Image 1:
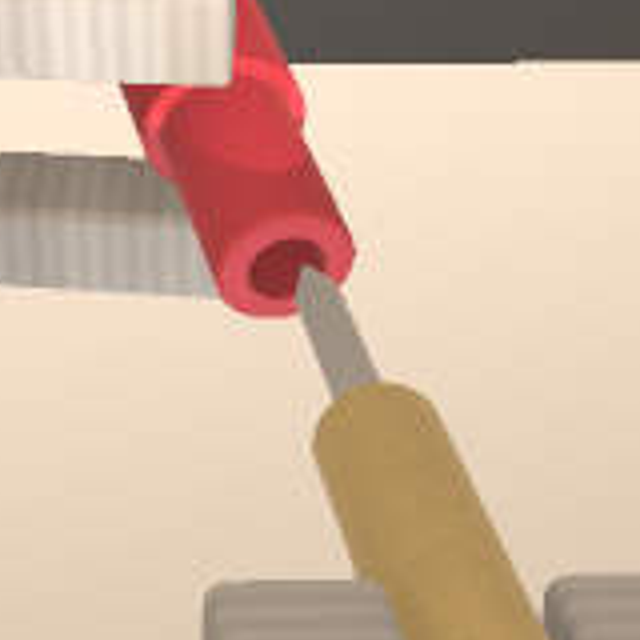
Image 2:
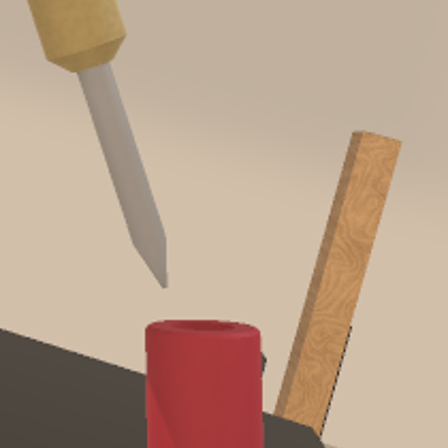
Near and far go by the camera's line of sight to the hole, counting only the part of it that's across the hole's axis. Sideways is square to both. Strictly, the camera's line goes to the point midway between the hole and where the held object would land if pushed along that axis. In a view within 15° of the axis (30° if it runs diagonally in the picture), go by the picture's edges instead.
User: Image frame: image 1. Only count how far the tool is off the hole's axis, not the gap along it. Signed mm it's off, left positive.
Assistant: -1 mm

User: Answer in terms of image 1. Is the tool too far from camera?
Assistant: No

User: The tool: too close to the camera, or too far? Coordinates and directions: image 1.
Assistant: Too close

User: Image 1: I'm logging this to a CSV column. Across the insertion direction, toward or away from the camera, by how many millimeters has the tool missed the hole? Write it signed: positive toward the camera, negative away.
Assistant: 3

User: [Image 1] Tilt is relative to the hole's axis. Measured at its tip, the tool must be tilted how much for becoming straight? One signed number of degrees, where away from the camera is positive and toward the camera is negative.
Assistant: -20°
